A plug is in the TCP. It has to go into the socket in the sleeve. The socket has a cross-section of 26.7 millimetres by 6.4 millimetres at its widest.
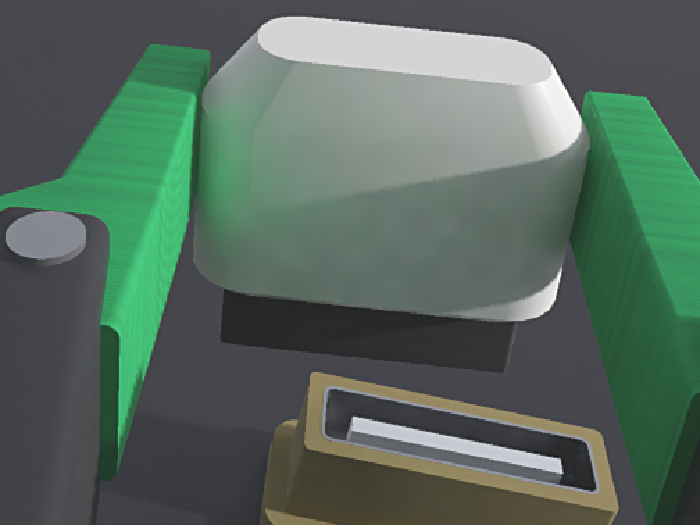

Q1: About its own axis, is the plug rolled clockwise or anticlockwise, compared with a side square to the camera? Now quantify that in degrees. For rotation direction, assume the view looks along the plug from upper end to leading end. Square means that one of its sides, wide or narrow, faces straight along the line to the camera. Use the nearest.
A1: 5° anticlockwise
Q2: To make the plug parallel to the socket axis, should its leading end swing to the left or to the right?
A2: left
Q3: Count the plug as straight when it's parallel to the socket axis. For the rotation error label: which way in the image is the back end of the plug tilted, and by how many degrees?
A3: Left, 7°
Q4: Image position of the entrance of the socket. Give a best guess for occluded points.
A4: (459, 439)
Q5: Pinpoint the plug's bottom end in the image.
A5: (363, 337)
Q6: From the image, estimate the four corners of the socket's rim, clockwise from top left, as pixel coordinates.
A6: (327, 387), (586, 441), (597, 493), (324, 437)
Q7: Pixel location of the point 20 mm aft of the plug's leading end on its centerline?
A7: (389, 155)
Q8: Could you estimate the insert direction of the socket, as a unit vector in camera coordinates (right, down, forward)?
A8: [-0.22, 0.88, 0.42]
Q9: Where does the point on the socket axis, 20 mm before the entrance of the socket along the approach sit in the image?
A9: (519, 278)
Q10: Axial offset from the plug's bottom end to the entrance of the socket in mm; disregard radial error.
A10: 9.5 mm
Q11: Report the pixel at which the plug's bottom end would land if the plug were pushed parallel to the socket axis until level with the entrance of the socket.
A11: (341, 411)
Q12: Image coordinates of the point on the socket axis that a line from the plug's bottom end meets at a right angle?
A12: (487, 366)
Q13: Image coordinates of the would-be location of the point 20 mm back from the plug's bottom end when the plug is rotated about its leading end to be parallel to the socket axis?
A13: (417, 160)
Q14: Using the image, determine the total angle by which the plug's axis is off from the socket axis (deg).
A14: 7
